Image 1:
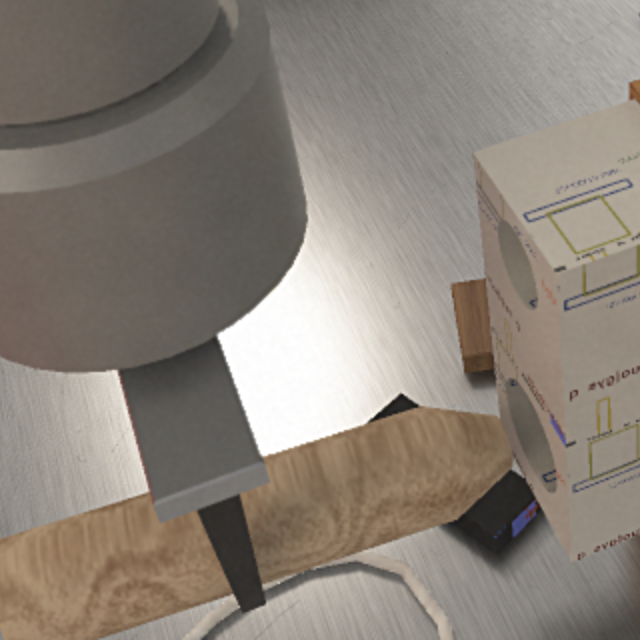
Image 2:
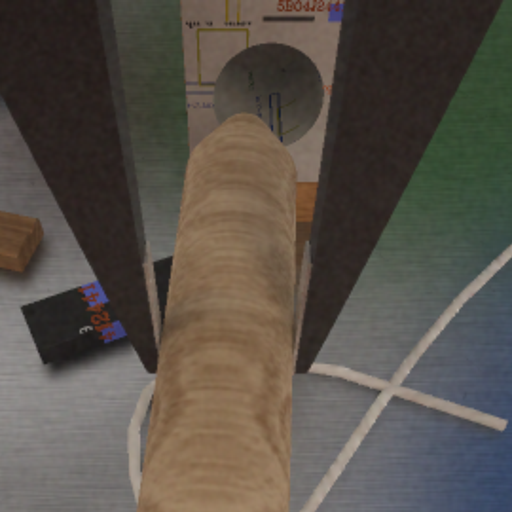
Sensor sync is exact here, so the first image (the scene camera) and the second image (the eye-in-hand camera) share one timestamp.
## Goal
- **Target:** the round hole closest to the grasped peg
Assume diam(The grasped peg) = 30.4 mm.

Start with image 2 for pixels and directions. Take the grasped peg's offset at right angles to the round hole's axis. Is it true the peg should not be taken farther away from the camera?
Yes
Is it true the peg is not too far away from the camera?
No
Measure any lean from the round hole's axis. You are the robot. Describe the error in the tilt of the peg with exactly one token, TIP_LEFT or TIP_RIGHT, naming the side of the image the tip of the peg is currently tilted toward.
TIP_RIGHT
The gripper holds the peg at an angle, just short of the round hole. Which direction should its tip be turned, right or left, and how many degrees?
Left, 4 degrees
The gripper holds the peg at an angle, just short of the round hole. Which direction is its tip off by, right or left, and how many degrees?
Right, 4 degrees
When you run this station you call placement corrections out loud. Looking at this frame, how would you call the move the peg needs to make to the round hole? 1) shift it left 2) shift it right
2
